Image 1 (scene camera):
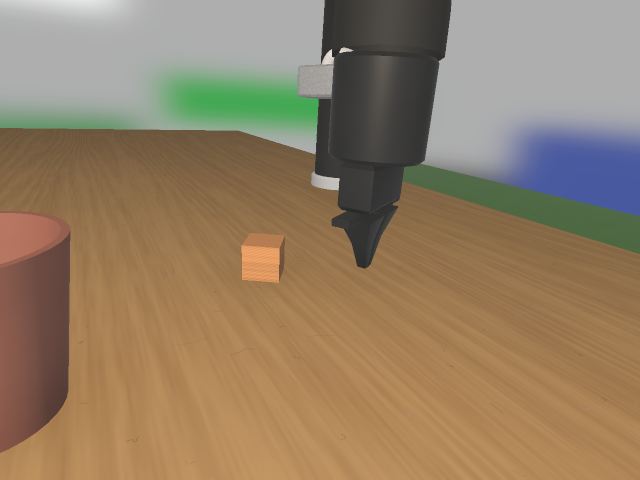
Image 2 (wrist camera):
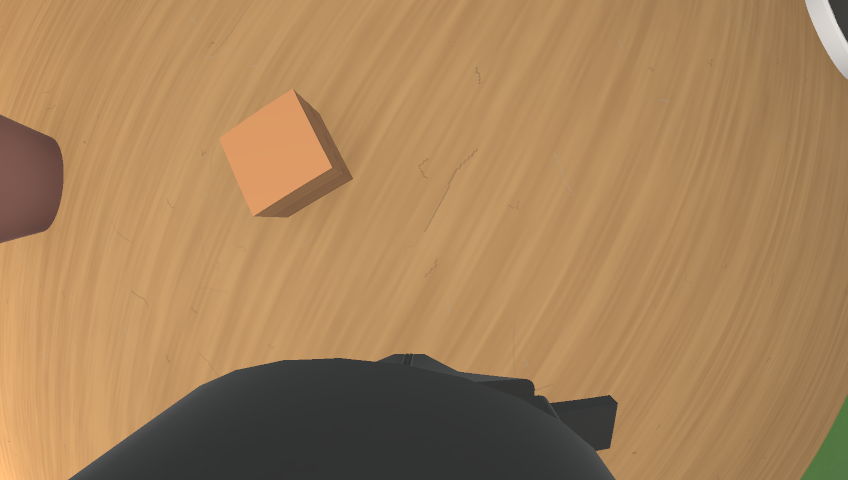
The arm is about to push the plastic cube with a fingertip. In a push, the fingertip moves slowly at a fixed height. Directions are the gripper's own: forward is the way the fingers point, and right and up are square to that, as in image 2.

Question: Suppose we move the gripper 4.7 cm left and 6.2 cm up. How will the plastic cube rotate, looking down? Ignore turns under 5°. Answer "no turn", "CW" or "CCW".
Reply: CW
